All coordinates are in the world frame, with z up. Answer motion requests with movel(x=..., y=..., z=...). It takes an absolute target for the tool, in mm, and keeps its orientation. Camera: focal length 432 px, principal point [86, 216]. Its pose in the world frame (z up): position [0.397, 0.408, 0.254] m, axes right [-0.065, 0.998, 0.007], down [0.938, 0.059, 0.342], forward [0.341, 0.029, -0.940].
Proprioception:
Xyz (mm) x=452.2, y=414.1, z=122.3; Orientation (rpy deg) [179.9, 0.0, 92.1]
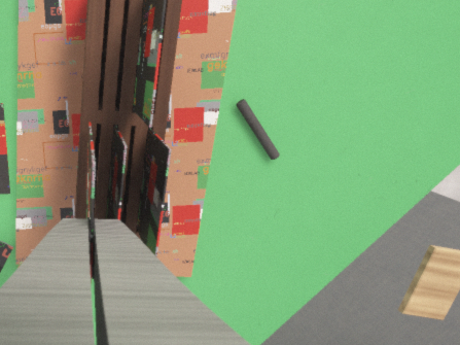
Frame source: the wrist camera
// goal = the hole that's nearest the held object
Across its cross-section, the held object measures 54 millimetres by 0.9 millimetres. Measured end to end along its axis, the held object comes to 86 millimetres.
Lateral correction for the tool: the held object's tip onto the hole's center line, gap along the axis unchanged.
movel(x=454.1, y=417.8, z=122.3)
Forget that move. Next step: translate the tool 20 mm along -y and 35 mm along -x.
movel(x=417.2, y=394.1, z=122.3)
